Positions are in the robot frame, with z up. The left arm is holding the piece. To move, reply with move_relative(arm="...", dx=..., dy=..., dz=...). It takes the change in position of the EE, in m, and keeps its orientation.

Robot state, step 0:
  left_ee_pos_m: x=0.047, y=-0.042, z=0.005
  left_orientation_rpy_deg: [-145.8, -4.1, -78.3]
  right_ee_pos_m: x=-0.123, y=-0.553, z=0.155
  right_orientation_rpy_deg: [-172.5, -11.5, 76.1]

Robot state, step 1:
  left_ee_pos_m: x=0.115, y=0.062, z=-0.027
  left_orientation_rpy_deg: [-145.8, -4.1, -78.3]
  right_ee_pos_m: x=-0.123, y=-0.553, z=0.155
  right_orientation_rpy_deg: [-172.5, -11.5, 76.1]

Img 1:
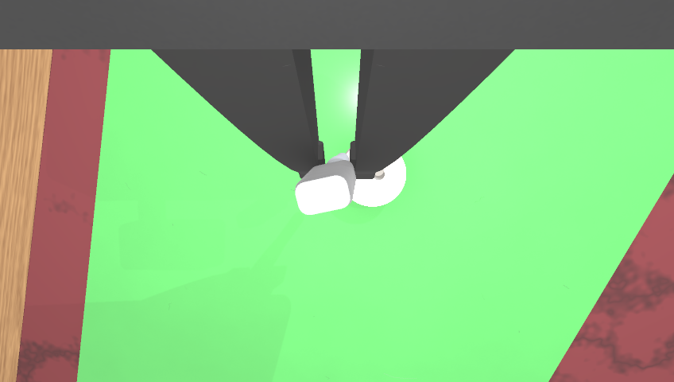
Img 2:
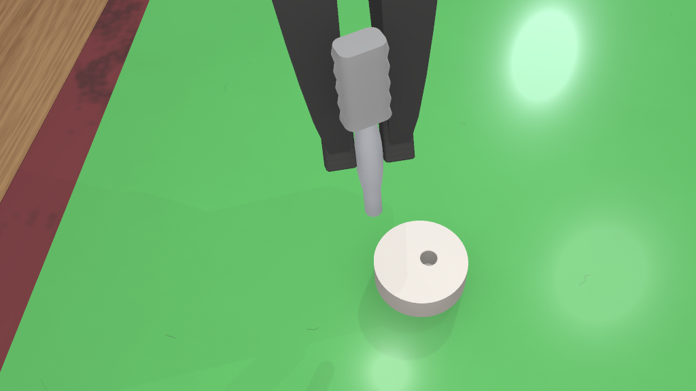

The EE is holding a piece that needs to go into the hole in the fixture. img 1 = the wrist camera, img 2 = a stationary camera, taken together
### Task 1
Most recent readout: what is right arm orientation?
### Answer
[-172.5, -11.5, 76.1]
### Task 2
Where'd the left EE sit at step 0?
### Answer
x=0.047, y=-0.042, z=0.005
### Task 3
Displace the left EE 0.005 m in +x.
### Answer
move_relative(arm="left", dx=0.005, dy=0.000, dz=0.000)
